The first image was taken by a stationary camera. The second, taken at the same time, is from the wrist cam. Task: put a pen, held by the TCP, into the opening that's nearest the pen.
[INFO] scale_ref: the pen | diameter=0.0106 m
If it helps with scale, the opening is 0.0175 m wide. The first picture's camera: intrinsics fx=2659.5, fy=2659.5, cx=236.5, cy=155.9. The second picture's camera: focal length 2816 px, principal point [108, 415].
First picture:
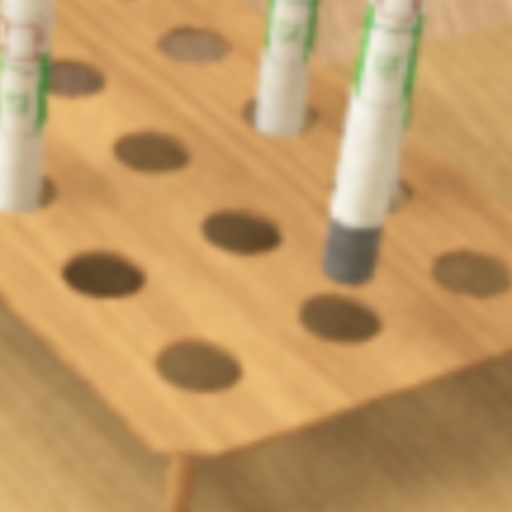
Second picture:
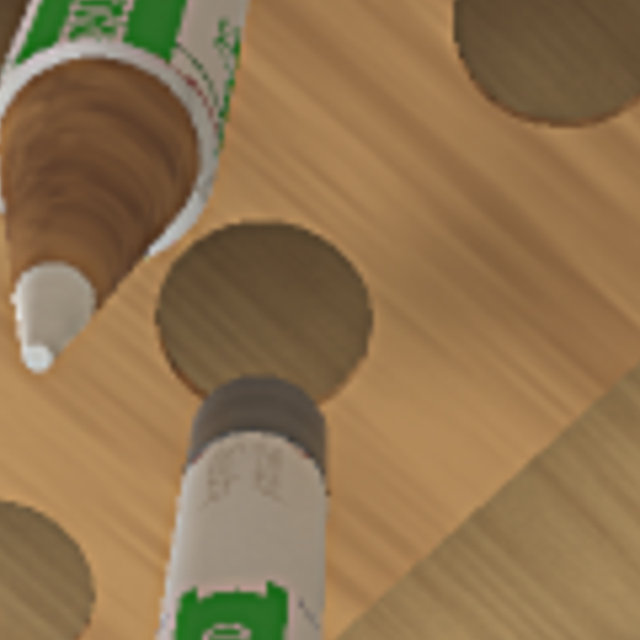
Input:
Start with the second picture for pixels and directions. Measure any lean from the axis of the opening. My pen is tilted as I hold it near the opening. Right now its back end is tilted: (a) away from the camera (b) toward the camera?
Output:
b
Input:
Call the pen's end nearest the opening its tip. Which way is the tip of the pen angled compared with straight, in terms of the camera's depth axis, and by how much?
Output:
Away from the camera, 6°
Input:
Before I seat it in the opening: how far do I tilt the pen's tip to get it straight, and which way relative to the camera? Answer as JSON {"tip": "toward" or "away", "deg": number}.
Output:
{"tip": "toward", "deg": 6}
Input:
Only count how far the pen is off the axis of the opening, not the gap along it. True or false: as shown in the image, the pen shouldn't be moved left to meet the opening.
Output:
False
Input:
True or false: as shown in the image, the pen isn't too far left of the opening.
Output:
True
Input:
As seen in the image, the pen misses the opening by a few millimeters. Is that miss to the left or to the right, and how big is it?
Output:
To the right, 0.8 mm
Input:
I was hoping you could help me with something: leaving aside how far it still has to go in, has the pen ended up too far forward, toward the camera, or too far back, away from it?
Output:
back
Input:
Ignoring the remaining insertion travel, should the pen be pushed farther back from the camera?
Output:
No.
